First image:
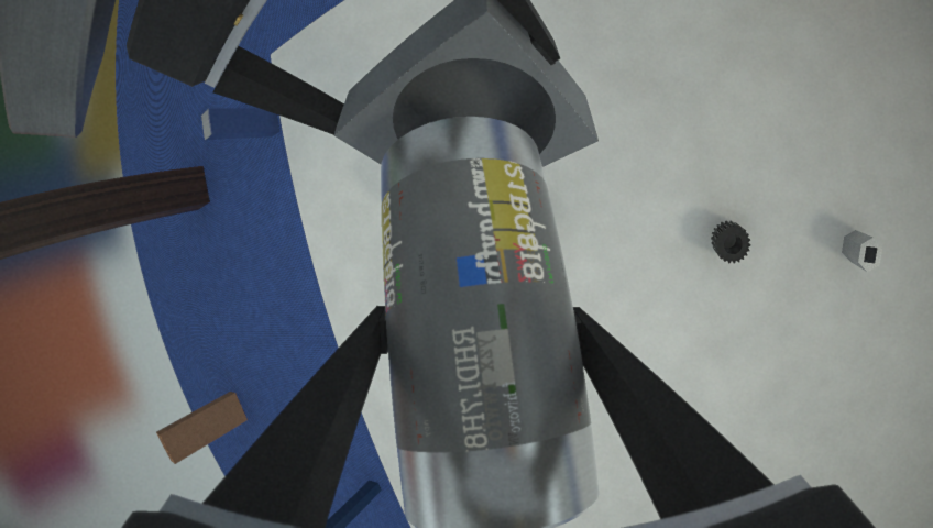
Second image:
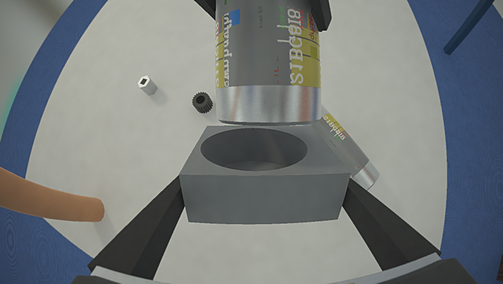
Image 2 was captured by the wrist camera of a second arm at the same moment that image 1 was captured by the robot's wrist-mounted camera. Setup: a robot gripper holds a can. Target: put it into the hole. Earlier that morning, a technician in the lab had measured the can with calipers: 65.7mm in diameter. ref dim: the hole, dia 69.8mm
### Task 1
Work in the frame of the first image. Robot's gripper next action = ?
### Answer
Tilt the can's rear end 7.7° to the left and 7.3° nearer to the camera, pivoting on its leading end. Move the can 6 mm to the right and 8 mm nearer to the camera. Then guide it straight in.
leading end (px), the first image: (459,165)
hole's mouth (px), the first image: (474,125)
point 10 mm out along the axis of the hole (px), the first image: (474,142)
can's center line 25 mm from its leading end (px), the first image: (466,218)
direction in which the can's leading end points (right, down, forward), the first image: [-0.11, -0.93, 0.34]
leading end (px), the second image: (268,120)
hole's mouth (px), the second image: (254,144)
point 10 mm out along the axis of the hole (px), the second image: (254,130)
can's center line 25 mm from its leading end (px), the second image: (268,80)
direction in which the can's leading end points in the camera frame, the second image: [0.02, 0.98, 0.19]
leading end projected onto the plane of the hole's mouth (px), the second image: (267,143)
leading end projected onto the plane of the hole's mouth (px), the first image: (460,137)
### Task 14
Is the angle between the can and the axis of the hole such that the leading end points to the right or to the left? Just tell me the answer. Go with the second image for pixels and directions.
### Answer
right
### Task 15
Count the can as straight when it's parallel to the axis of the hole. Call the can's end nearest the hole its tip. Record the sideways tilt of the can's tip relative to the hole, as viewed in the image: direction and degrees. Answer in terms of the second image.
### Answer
Right, 1.5°
